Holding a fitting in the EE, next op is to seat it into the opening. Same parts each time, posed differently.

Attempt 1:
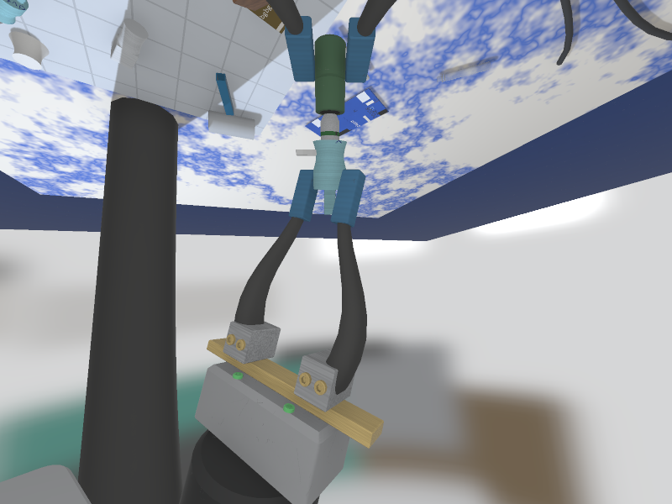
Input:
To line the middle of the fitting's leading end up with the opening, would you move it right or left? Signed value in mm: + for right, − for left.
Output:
0
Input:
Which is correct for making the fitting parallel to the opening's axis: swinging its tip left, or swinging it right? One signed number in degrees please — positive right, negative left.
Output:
0
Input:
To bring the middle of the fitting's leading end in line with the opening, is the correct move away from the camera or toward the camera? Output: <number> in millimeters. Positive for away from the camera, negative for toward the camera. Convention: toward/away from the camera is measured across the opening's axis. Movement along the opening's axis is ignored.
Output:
0
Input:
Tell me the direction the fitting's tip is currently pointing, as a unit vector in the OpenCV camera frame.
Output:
[0.01, -0.96, -0.29]
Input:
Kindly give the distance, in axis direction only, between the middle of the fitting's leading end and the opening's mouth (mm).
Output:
1 mm

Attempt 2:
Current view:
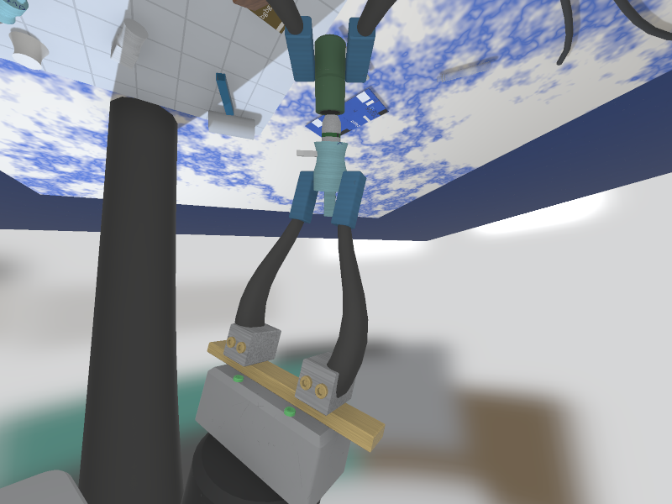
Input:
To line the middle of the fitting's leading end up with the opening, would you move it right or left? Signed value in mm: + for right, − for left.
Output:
-1
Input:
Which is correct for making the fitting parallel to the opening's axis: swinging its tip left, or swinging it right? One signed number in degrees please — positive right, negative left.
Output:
-1
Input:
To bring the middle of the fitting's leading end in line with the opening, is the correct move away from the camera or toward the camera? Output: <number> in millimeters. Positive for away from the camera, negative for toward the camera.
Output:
2
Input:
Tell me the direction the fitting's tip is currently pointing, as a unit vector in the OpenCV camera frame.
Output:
[0.03, -0.95, -0.30]
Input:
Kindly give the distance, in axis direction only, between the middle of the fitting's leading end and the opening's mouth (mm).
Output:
2 mm

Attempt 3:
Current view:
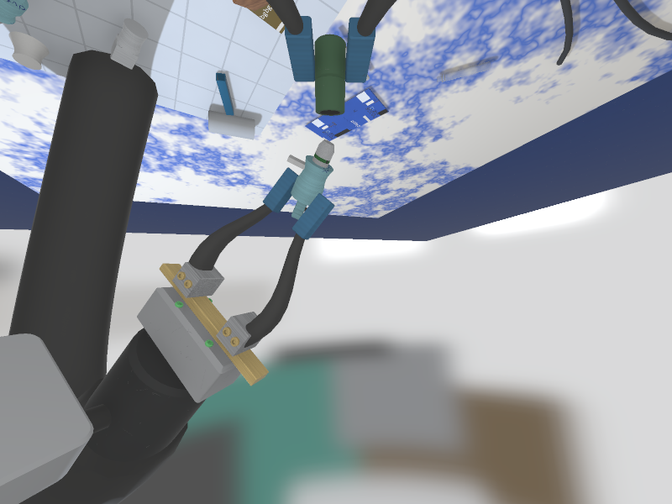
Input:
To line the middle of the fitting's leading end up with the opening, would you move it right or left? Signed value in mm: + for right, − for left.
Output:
0
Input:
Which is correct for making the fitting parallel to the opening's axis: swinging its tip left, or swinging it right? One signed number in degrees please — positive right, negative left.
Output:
-25
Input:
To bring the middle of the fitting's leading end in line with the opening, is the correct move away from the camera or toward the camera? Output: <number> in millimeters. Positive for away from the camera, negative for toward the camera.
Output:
-10
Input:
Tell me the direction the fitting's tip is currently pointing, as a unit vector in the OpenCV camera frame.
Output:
[0.44, -0.73, -0.52]
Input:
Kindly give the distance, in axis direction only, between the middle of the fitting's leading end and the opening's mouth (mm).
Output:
13 mm

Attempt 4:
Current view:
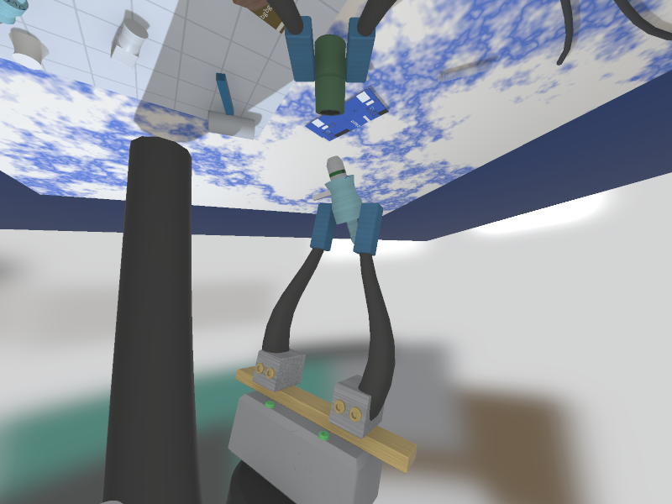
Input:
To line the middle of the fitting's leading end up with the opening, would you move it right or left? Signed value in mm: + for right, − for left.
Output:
-2
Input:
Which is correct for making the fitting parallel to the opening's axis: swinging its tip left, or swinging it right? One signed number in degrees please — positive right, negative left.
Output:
17
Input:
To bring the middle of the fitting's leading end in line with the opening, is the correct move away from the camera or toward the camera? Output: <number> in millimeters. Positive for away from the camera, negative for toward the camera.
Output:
-10
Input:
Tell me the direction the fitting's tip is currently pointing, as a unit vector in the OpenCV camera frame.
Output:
[-0.29, -0.95, -0.12]
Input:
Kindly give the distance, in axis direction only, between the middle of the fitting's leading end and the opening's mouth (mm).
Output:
21 mm

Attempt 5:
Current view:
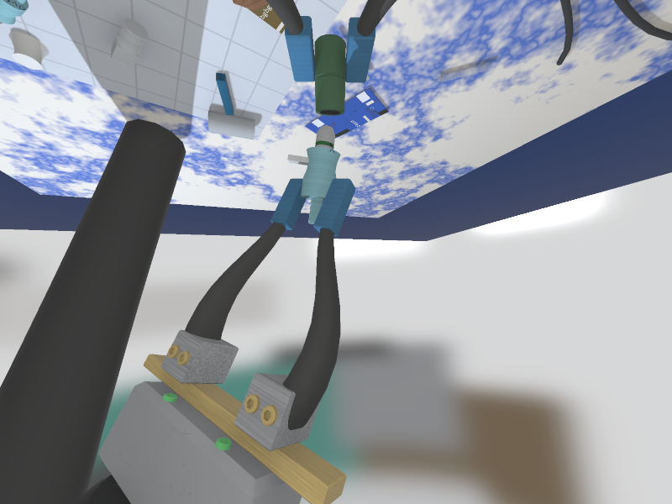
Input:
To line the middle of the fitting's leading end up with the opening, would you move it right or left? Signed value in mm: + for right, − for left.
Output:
2
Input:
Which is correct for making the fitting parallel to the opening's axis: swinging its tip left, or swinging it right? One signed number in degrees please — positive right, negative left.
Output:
-7
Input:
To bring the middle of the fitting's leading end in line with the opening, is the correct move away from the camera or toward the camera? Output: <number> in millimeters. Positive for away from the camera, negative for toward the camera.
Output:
-1
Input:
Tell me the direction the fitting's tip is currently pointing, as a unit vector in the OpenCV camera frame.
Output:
[0.13, -0.99, -0.06]
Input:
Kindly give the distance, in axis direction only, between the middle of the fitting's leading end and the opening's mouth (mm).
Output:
7 mm

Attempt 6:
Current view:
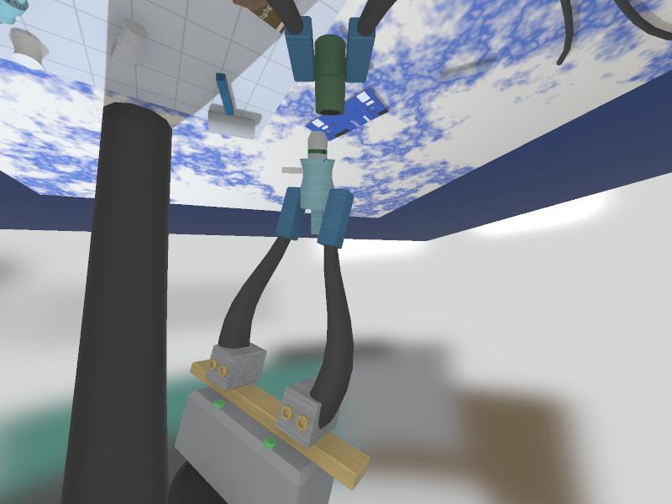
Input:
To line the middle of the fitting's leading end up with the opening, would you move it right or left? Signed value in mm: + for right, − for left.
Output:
6
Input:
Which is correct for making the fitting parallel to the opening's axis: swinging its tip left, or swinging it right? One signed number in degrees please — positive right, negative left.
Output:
-1
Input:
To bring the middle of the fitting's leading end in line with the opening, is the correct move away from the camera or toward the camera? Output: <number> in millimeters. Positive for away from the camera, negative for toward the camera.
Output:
7
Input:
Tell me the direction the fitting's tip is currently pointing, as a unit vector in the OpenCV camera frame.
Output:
[0.02, -0.96, -0.27]
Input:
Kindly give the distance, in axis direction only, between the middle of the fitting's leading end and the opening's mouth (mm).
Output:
10 mm

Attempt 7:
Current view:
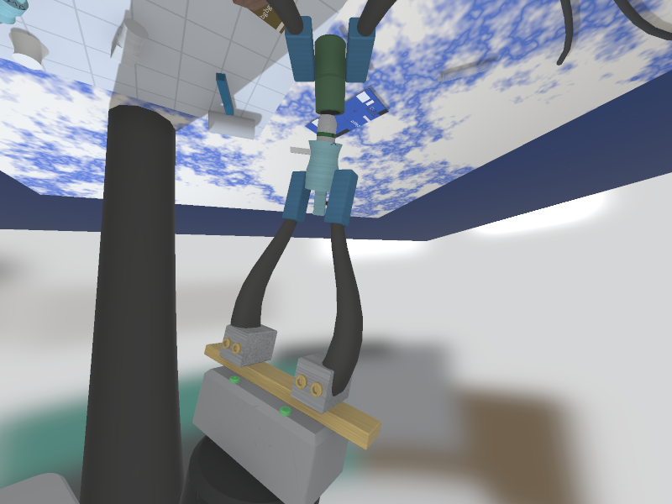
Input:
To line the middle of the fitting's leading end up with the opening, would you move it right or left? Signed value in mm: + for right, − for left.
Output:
1
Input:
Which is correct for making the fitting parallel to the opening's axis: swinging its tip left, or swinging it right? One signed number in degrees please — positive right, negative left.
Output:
-6
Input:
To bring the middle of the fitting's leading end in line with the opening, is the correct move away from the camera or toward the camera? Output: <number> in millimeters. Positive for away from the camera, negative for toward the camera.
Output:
1
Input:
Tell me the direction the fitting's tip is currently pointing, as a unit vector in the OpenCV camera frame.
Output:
[0.11, -0.94, -0.32]
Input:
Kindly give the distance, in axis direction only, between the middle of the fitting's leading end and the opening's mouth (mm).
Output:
2 mm
